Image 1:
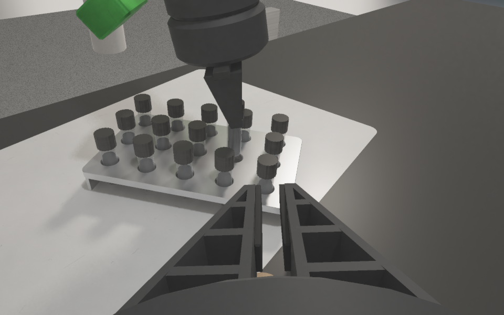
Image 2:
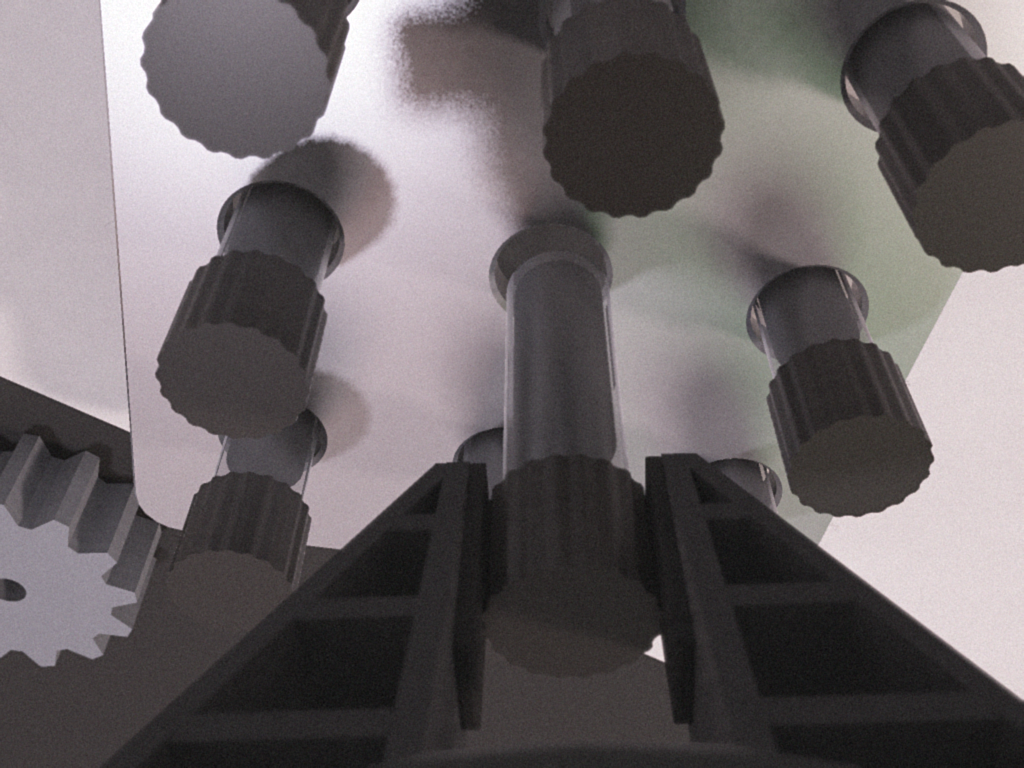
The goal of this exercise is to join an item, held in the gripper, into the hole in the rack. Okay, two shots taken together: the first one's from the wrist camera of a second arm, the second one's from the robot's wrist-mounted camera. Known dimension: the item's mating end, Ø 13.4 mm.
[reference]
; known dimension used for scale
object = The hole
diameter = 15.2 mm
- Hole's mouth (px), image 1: (234, 157)
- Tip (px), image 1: (233, 153)
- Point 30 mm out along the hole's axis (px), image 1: (235, 130)
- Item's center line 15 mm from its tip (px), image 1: (234, 139)
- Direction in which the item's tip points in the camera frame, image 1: [-0.05, 0.81, 0.58]
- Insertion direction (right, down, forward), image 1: [-0.05, 0.81, 0.58]
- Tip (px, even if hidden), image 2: (557, 289)
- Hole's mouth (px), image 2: (550, 277)
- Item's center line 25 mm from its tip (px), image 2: (563, 416)
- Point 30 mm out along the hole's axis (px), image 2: (555, 426)
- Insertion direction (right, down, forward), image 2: [0.01, -0.63, 0.77]
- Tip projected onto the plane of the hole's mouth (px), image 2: (557, 271)
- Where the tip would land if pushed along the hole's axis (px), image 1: (233, 157)
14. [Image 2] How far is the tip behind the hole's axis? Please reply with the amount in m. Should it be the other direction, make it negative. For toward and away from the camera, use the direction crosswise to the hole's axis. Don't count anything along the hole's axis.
-0.0009
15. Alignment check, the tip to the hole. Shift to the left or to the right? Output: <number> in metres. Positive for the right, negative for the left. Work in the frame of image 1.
+0.0009
